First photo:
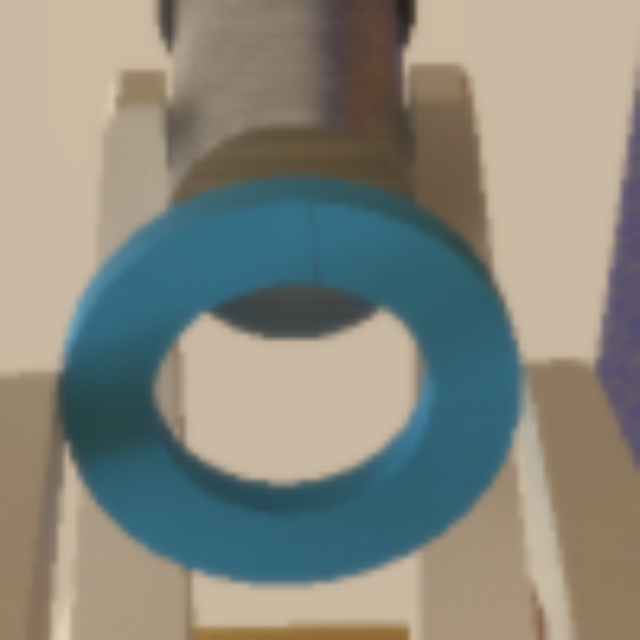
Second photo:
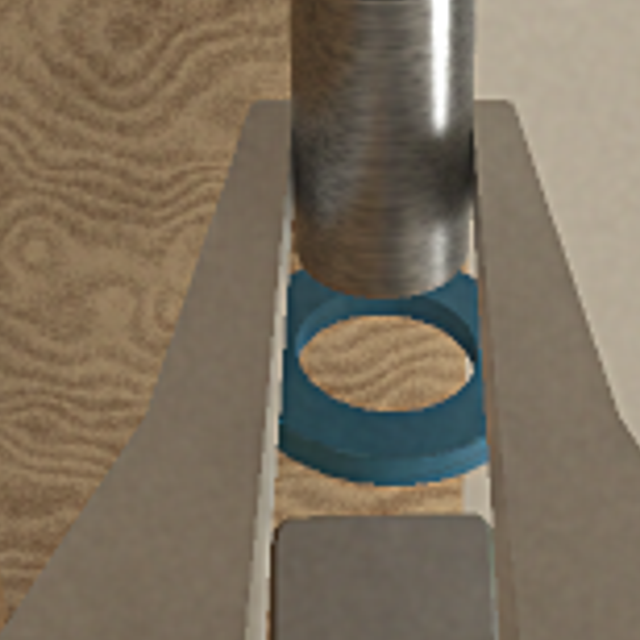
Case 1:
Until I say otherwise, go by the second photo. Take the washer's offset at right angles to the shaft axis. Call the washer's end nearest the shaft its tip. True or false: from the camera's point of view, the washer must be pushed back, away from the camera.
True
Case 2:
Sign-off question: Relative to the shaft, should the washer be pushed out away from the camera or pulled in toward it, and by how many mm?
Out away from the camera, 6 mm
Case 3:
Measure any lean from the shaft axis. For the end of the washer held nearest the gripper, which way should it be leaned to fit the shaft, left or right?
right
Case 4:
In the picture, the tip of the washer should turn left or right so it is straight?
left
